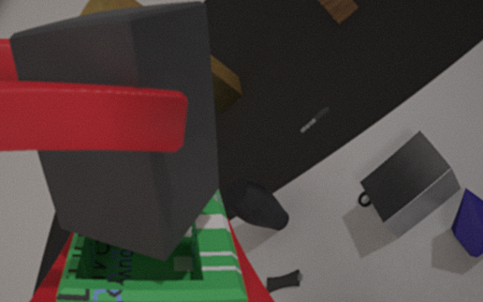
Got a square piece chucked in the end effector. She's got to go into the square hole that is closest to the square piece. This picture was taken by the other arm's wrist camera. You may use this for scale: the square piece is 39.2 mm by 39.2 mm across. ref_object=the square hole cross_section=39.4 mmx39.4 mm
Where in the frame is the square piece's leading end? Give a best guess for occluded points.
[142, 211]
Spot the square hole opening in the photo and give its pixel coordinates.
[140, 239]
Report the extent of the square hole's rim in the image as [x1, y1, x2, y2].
[74, 207, 203, 280]
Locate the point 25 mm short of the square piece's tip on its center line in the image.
[130, 142]
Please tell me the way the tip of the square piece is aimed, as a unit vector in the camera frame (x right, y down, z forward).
[0.12, 0.87, 0.48]
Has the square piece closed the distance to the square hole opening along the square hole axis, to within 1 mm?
no
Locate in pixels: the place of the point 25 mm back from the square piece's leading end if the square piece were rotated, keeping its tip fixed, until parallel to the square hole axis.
[140, 142]
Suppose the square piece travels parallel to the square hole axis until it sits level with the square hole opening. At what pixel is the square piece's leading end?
[143, 234]
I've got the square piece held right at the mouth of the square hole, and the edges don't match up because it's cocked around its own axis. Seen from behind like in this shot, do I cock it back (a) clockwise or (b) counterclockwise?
b
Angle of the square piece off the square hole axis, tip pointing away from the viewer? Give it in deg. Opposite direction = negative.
-1
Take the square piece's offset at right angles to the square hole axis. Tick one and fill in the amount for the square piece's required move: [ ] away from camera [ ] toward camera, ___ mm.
Toward camera, 2.6 mm
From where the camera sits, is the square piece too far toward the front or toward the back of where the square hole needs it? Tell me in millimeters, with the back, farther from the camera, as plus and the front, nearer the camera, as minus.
+2.6 mm
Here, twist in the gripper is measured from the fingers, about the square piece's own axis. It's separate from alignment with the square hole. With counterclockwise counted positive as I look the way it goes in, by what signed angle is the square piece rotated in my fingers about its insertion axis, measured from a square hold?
-30°
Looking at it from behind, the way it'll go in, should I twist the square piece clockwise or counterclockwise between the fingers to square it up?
counterclockwise
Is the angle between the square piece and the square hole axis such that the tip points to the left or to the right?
right
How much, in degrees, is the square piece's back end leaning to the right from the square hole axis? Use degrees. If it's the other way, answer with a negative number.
-7
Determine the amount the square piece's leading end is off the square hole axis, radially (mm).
2.7
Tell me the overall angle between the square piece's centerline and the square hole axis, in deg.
7
